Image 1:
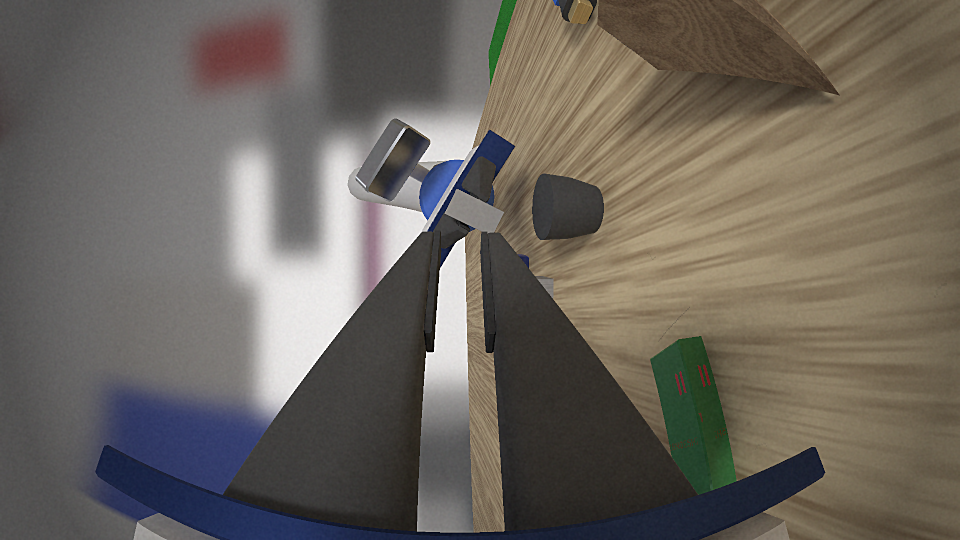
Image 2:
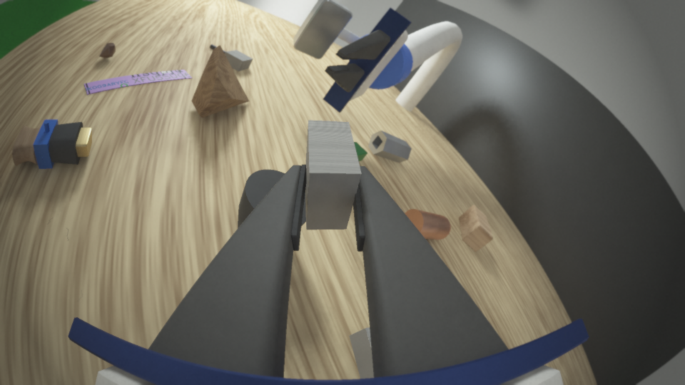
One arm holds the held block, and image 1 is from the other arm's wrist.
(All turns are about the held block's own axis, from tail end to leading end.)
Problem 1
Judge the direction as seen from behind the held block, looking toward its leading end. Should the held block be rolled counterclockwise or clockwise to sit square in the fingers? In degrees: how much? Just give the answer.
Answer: counterclockwise, 5 degrees
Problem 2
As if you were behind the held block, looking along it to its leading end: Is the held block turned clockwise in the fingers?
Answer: yes
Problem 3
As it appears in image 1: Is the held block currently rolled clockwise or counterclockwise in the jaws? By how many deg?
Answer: counterclockwise, 5 degrees
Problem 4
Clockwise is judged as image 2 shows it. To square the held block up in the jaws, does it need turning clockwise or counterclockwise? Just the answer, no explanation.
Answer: counterclockwise
